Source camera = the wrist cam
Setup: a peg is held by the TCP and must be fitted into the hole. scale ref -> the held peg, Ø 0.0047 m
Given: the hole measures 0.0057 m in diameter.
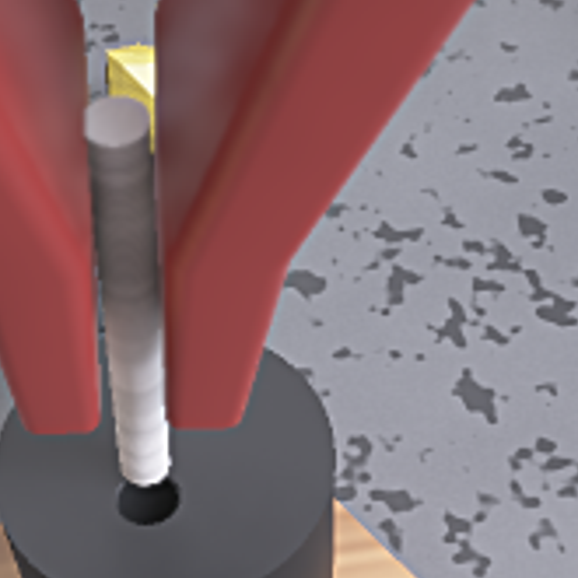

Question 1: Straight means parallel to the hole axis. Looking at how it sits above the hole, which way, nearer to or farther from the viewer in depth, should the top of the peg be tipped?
Away from the viewer

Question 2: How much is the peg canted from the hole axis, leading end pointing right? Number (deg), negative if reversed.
-3

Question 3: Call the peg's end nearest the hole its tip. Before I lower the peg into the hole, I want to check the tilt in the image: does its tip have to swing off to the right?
Yes

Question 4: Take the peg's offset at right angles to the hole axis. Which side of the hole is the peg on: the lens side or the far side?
the far side

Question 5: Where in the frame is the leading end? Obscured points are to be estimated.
[144, 463]

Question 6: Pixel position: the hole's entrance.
[147, 497]

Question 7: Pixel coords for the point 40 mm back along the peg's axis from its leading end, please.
[120, 172]

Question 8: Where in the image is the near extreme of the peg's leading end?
[148, 484]

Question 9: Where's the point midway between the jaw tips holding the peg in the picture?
[128, 298]

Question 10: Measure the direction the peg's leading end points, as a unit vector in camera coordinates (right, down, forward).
[0.07, 0.53, 0.85]

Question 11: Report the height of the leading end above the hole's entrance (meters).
0.0017 m

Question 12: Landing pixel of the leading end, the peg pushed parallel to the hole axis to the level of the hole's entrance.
[146, 473]

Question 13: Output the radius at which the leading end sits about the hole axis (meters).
0.0028 m
